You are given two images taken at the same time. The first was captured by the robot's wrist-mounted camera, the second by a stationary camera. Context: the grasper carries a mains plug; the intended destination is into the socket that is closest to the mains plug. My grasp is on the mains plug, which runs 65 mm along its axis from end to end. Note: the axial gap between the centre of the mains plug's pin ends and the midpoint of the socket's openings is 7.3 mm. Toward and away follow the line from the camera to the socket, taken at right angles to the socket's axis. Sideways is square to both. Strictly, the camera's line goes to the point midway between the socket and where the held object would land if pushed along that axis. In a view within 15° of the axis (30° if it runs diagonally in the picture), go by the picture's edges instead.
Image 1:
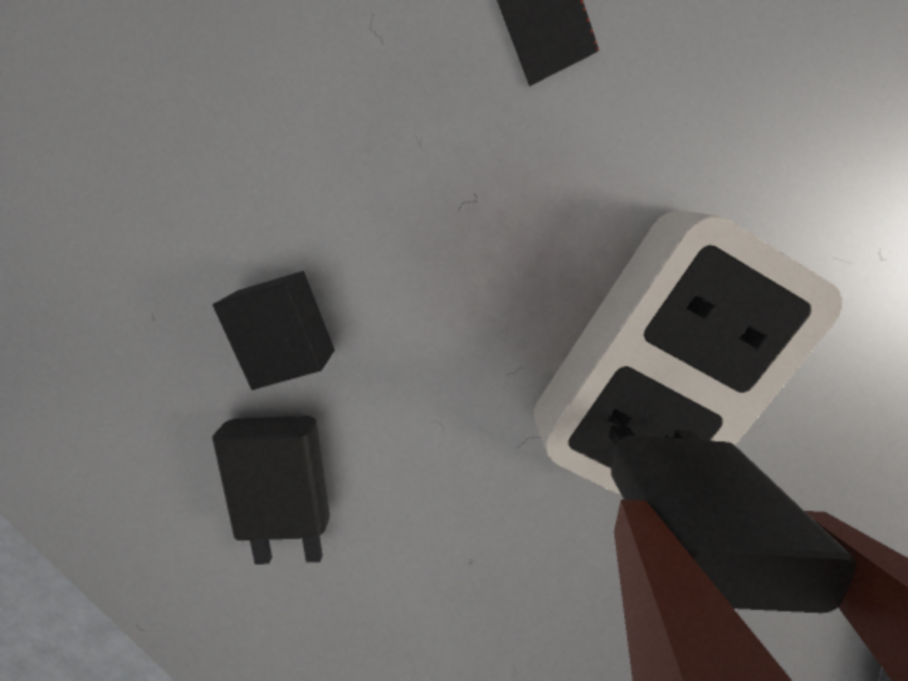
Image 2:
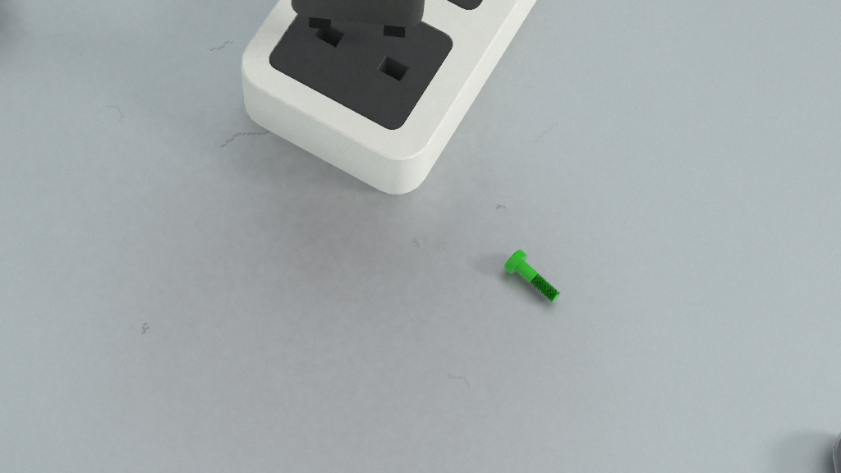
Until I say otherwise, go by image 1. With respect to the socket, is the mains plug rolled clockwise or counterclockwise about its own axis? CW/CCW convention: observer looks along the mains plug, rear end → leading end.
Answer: counterclockwise
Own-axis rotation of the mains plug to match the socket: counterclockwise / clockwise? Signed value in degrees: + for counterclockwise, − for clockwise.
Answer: -24
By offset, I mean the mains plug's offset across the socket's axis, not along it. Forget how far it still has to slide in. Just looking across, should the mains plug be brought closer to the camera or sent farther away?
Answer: farther away
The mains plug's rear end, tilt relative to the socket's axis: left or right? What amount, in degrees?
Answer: 0°
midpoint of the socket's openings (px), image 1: (645, 432)
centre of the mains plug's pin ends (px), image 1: (650, 432)
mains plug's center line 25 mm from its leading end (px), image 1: (683, 475)
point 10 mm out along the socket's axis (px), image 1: (656, 447)
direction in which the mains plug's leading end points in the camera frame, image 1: [-0.01, -0.32, 0.95]
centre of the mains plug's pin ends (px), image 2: (357, 27)
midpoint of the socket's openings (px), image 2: (361, 51)
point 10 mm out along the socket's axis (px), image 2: (361, 35)
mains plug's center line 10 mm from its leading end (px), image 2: (358, 10)
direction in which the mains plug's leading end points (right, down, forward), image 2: [-0.05, 0.38, 0.92]
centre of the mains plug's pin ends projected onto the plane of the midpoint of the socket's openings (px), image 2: (357, 39)
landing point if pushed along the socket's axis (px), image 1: (642, 422)
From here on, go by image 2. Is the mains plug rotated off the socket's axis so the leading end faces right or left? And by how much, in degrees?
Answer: 0°
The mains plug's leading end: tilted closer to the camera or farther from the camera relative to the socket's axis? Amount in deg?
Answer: 0°
